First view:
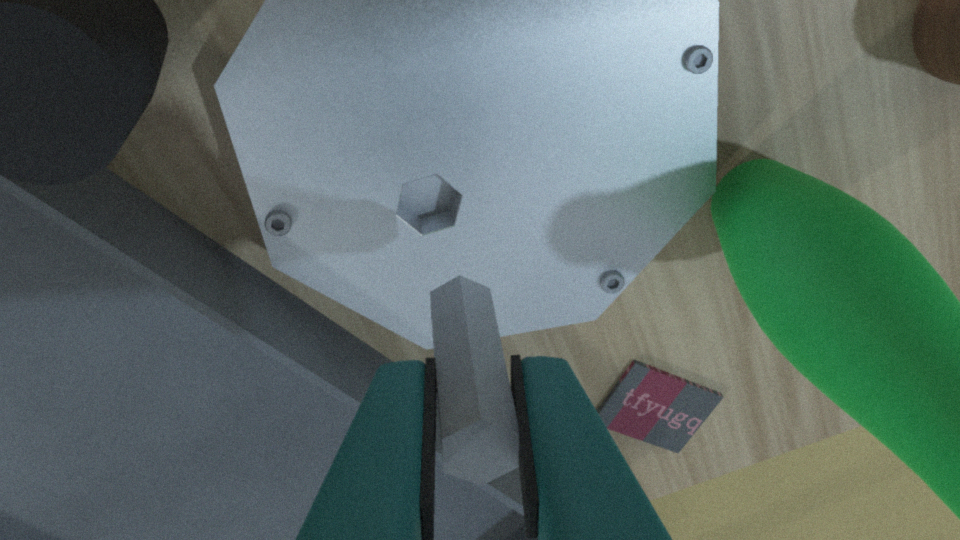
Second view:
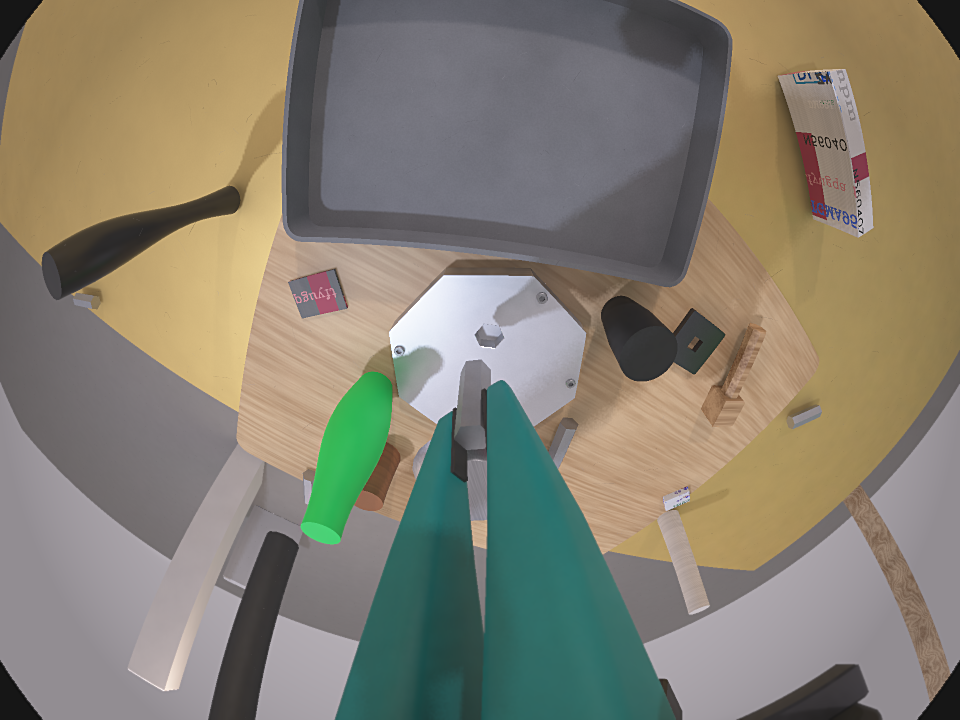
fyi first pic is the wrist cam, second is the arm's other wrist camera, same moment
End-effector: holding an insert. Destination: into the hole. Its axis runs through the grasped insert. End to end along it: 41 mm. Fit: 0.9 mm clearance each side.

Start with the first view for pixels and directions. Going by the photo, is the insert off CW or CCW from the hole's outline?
It's off 15° CCW.
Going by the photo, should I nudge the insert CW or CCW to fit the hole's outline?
Nudge it 15° CW.
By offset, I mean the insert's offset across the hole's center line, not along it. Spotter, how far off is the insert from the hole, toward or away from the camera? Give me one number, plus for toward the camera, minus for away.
-5 mm
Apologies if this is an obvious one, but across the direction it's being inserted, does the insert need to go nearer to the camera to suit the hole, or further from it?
nearer
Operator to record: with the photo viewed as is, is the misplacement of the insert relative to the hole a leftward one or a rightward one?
Rightward
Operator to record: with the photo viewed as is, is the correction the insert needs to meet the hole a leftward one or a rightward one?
Leftward
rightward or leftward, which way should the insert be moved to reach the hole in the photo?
leftward
